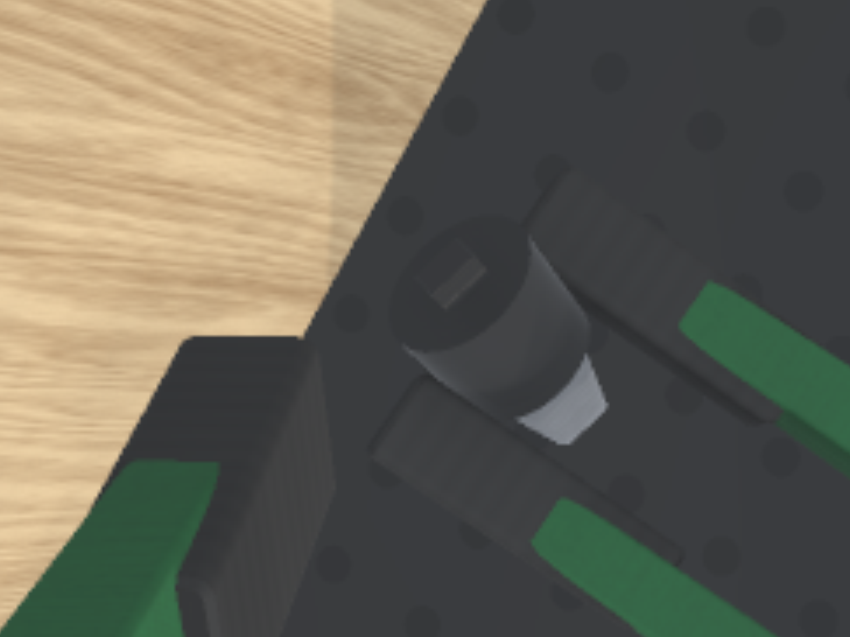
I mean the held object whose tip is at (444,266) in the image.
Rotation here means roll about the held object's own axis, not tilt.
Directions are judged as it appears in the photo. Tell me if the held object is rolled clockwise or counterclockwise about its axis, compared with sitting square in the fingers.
Clockwise
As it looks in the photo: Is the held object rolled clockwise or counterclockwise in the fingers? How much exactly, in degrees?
13 degrees clockwise
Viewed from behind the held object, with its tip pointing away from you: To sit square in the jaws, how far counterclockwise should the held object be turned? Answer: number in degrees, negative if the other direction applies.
-13
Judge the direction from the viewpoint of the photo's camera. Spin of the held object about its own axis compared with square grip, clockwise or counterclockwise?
Clockwise
